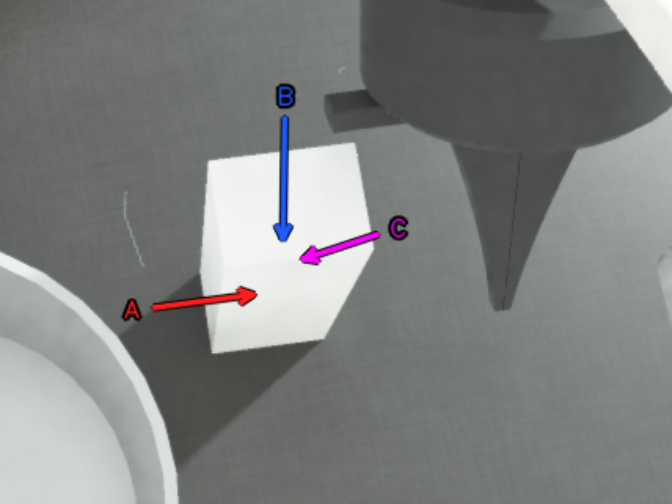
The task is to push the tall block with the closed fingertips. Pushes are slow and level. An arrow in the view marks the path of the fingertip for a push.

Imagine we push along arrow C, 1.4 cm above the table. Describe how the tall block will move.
It slides, and turns counterclockwise by about 10° (seen from above).
